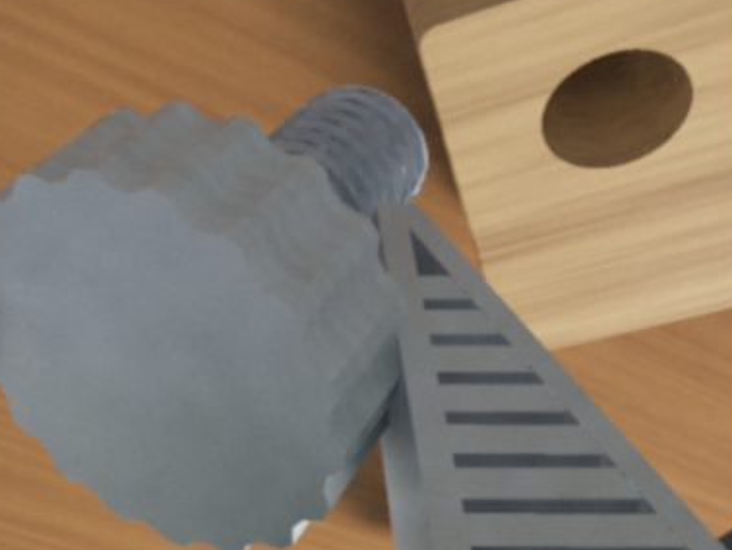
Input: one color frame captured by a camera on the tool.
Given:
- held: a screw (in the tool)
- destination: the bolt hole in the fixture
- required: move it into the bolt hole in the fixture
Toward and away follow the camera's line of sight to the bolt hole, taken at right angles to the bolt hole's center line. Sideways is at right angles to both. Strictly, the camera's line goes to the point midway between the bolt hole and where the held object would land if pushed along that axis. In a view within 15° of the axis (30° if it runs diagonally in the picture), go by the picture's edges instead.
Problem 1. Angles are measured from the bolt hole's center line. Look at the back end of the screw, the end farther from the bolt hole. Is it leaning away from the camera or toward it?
Toward it
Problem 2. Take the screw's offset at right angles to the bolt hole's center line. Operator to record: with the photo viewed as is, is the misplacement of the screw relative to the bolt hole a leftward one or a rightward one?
Leftward
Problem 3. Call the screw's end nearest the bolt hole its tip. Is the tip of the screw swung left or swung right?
It's swung right.
